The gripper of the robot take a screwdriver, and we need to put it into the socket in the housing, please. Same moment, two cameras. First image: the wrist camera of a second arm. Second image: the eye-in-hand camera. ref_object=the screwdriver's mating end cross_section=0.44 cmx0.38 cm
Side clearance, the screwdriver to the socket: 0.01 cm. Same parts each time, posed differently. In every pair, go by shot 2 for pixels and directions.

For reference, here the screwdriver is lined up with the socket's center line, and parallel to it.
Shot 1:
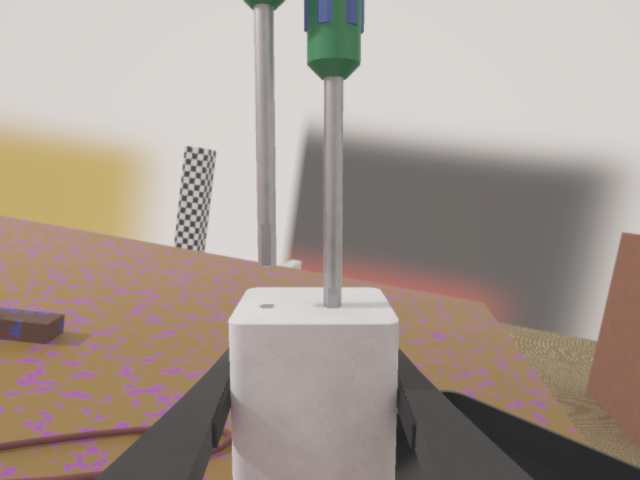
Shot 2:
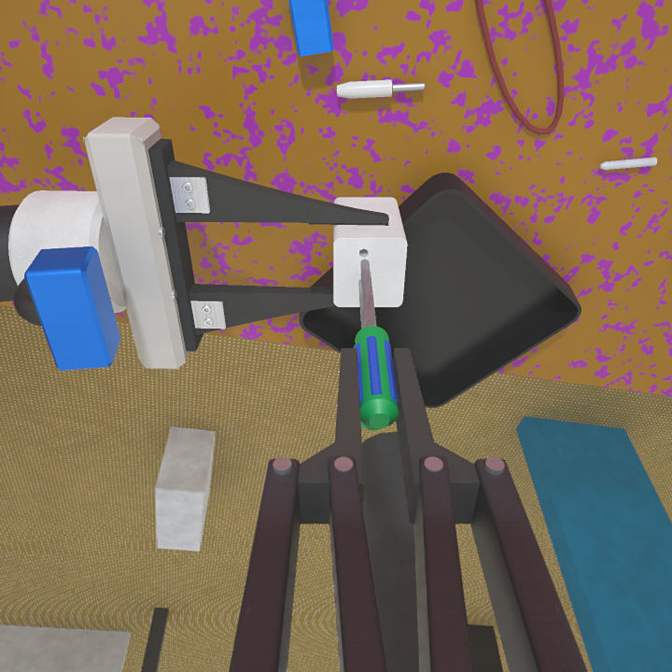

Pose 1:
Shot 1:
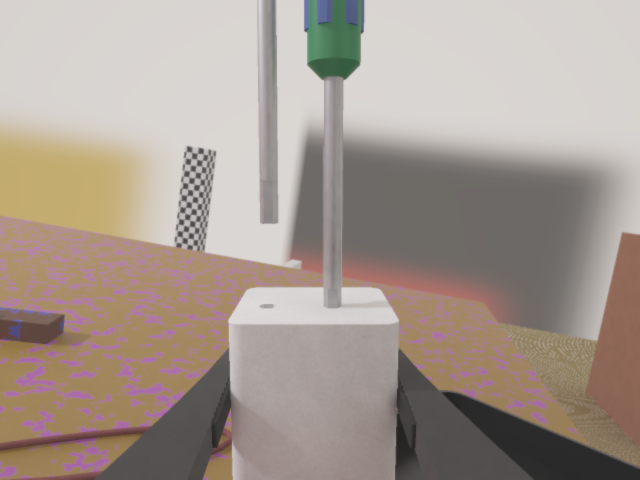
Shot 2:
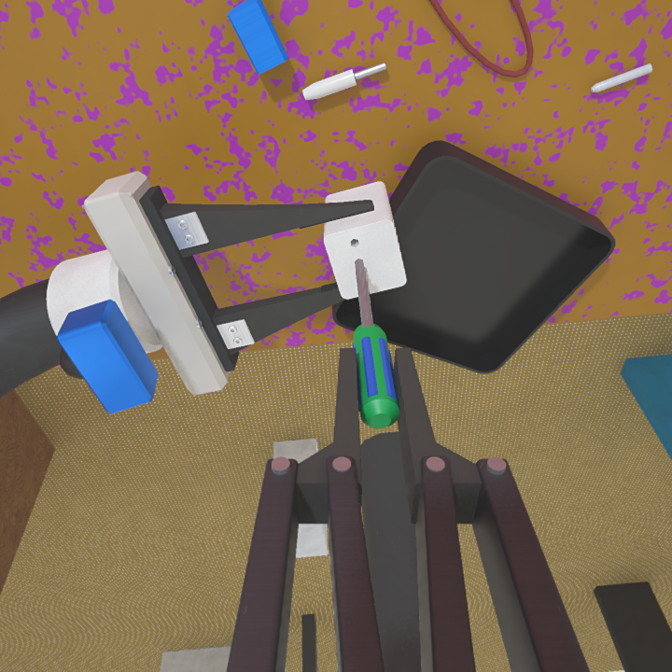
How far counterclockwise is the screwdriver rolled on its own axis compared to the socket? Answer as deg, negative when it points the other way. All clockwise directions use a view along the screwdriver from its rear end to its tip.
-1

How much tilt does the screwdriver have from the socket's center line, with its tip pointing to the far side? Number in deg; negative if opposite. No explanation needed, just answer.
0

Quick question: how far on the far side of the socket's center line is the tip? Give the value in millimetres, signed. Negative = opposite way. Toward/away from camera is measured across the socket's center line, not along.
+0.2
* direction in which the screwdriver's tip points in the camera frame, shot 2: [-0.03, -0.57, 0.82]
